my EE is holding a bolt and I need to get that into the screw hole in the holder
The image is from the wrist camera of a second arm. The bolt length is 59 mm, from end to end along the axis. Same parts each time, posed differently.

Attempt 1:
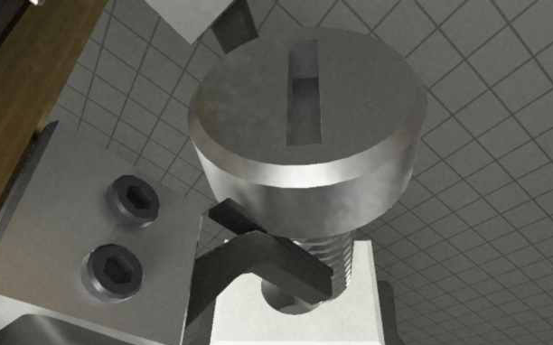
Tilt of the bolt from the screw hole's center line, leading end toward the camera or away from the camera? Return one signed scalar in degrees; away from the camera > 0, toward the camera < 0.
4
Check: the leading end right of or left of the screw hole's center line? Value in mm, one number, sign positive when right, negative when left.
7
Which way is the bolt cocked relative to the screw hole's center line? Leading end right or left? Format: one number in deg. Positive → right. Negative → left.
5
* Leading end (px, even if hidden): (317, 274)
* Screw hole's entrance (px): (294, 284)
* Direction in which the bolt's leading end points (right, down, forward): [0.08, 0.51, 0.86]

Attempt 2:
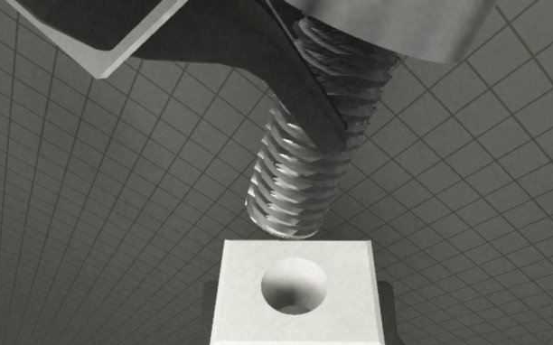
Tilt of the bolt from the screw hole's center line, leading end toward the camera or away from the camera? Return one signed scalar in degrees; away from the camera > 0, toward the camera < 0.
-8
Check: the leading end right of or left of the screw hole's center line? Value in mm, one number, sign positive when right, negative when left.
-2
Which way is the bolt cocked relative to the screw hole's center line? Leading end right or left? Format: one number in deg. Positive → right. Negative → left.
-18
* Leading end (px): (283, 212)
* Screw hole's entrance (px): (294, 284)
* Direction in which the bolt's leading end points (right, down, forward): [-0.30, 0.65, 0.70]

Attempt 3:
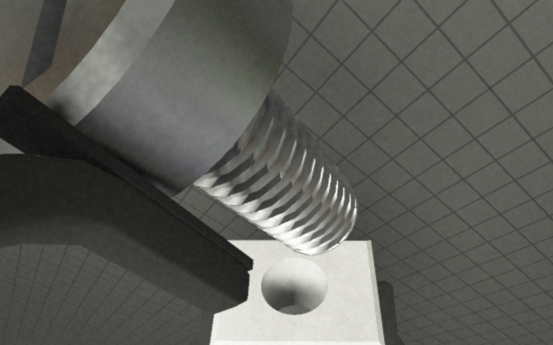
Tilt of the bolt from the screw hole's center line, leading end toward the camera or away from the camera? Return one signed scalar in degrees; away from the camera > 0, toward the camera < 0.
16
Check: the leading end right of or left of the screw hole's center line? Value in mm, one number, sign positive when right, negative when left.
6
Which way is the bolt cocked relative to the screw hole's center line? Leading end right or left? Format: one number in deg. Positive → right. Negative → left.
29
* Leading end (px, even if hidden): (319, 216)
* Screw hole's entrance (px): (294, 284)
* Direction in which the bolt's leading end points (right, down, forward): [0.49, 0.28, 0.82]
